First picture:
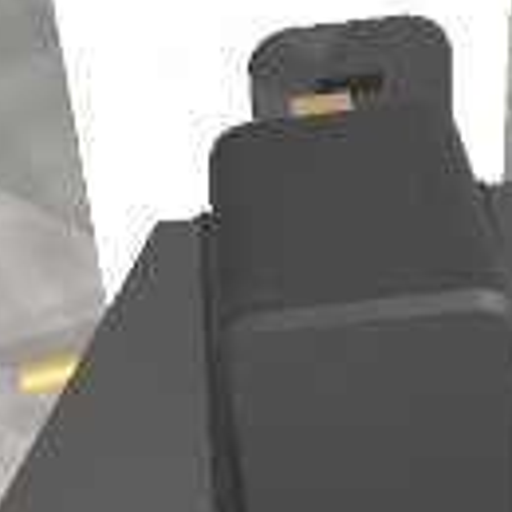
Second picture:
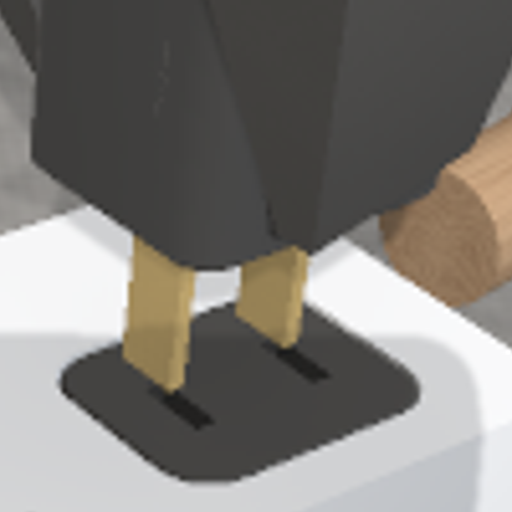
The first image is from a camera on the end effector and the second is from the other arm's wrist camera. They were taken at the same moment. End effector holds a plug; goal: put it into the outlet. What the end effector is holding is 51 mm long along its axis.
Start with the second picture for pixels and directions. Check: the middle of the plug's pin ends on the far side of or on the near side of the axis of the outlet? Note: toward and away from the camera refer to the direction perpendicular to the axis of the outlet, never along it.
Far side
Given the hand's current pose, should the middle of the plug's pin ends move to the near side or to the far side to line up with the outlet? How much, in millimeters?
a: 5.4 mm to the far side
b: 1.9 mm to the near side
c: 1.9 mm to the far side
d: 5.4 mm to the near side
b
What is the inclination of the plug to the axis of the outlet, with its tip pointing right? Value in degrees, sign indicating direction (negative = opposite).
-1
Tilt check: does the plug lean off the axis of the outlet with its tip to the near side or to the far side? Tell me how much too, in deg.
Near side, 1 degree
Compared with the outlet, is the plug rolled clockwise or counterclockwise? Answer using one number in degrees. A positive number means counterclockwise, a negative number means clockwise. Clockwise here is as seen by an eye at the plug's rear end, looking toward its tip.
1
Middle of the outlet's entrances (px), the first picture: (352, 137)
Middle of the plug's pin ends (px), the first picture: (324, 152)
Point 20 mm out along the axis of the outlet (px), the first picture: (370, 232)
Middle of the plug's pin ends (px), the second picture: (209, 353)
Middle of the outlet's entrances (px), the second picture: (238, 382)
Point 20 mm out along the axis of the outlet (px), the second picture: (263, 175)
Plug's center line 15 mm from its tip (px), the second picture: (228, 198)
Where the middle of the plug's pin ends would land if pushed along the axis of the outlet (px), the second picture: (207, 367)
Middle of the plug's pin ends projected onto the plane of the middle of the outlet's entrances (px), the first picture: (323, 146)
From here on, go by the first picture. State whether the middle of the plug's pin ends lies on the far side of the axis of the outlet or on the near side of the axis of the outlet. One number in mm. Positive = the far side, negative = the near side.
0.4
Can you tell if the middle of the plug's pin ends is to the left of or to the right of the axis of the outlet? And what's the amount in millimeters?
Left, 3.3 mm
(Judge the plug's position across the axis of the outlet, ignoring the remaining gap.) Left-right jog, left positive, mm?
-3.3 mm
